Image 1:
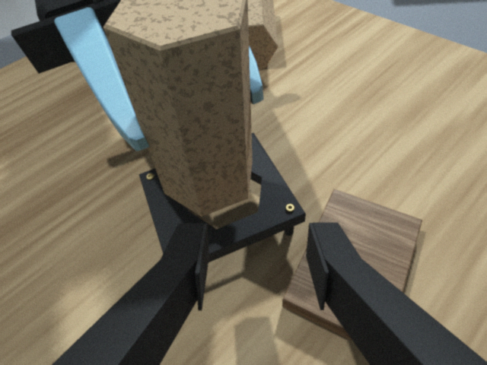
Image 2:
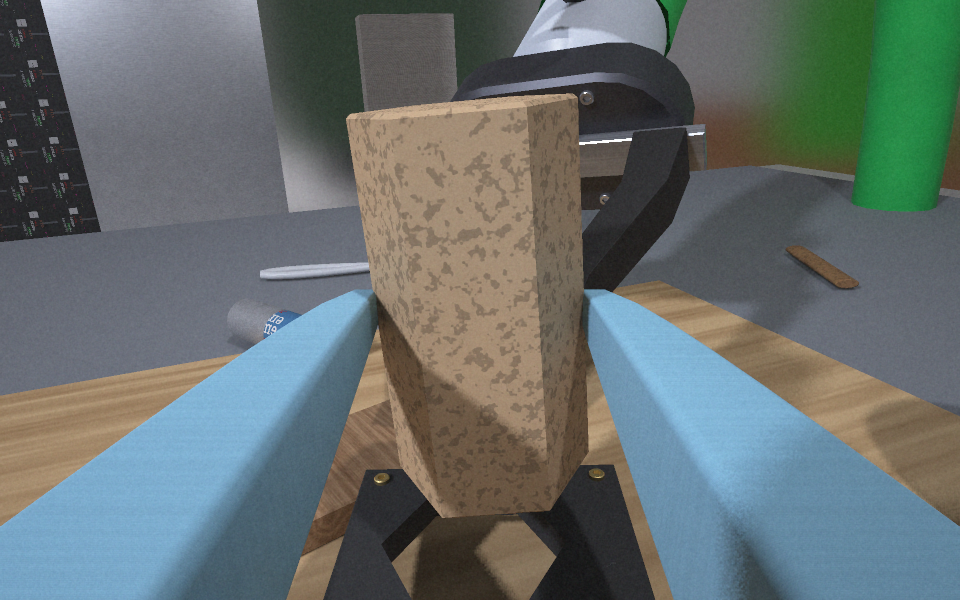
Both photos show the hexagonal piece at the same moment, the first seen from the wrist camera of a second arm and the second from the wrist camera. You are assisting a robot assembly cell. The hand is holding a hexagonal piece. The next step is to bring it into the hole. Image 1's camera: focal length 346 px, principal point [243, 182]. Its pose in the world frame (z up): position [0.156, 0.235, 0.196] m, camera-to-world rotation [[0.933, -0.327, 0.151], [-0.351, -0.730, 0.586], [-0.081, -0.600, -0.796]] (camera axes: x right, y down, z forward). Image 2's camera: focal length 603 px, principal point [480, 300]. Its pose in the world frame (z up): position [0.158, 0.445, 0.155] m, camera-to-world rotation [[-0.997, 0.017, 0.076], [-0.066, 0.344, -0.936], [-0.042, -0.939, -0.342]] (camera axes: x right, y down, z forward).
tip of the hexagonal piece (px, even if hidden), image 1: [210, 178]
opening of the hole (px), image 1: [223, 192]
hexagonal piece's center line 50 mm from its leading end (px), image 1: [192, 84]
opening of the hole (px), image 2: [473, 542]
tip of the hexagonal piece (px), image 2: [494, 461]
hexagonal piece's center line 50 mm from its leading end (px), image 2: [473, 243]
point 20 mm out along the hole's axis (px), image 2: [469, 468]
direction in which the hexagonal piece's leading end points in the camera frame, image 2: [0.09, 0.94, 0.34]
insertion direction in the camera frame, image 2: [0.04, 0.94, 0.34]
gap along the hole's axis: 19 mm
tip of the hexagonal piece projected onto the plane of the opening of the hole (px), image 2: [497, 530]
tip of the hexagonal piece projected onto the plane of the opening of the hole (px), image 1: [216, 201]
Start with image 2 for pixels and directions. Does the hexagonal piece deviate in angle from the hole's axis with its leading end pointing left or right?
right
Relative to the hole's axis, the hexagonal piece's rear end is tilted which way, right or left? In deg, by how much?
left, 3°
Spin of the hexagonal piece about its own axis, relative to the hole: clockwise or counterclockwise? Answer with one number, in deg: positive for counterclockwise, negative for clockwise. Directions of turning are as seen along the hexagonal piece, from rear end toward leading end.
+1
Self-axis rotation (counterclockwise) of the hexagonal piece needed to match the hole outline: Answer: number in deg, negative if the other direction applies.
-1
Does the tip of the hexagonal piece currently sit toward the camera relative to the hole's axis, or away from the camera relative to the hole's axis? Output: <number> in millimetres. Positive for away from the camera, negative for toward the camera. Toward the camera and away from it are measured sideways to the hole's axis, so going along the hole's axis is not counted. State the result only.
+3
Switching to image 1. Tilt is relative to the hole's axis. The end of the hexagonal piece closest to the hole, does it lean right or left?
It leans left.
